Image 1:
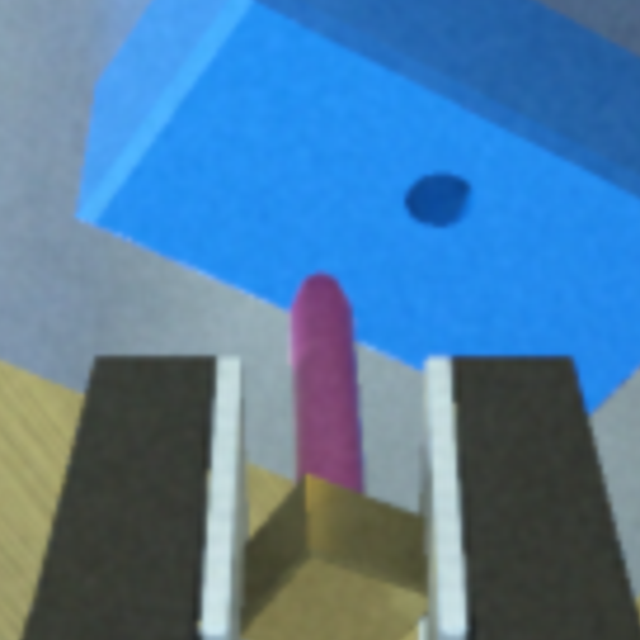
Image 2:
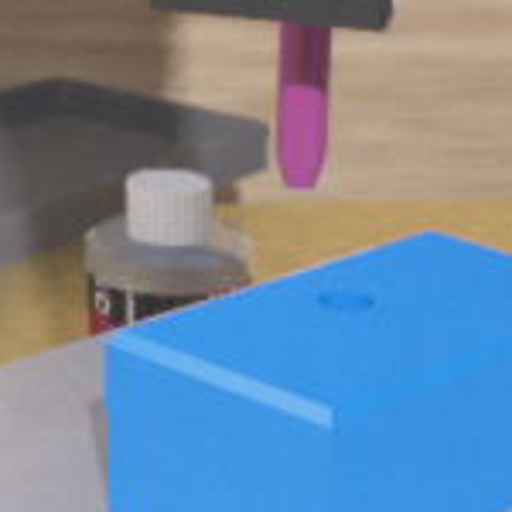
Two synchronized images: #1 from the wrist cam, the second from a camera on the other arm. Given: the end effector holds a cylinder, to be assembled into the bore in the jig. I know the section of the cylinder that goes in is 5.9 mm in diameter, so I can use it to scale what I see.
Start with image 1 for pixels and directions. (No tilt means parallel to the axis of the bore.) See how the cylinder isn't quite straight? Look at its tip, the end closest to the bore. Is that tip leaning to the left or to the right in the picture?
Left

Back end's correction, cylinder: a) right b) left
b

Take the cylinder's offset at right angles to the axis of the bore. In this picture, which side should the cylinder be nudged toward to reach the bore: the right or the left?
It should be nudged toward the right.

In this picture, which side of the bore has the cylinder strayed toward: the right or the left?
It has strayed toward the left.

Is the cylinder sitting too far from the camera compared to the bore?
No

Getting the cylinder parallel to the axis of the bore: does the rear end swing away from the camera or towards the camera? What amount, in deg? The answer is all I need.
0°
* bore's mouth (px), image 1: [440, 200]
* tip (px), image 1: [319, 287]
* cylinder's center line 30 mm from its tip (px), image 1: [333, 546]
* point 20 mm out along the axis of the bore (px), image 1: [449, 342]
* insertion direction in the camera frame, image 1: [0.00, -0.67, 0.74]
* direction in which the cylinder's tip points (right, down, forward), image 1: [-0.04, -0.68, 0.73]
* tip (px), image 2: [299, 186]
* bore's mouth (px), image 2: [345, 300]
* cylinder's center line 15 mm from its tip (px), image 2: [304, 51]
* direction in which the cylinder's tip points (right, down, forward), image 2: [-0.09, 0.88, 0.47]
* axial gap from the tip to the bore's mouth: 17.4 mm
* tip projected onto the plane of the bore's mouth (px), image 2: [294, 329]
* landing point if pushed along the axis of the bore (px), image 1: [320, 165]
